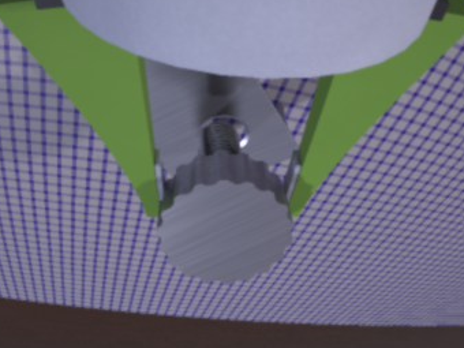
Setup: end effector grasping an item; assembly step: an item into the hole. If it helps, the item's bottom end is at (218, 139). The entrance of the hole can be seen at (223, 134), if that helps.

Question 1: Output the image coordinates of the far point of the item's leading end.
(219, 155)
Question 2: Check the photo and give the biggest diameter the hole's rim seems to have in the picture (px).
45
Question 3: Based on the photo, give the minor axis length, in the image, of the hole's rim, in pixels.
32
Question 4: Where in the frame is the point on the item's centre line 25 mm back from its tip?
(220, 168)
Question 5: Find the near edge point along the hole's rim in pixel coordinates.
(222, 118)
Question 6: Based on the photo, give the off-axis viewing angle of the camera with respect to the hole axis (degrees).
44
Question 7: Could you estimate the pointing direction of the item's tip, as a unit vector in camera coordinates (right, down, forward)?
[0.00, -0.64, 0.77]
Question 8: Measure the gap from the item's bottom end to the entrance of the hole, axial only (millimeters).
2.5
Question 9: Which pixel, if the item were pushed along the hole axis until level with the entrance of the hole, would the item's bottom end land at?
(218, 135)
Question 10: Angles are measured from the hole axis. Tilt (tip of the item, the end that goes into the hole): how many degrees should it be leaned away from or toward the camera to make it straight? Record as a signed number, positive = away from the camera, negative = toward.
-15°
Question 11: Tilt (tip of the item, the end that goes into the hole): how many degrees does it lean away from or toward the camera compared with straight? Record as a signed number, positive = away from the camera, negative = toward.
15°
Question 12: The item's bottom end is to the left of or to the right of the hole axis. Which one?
left
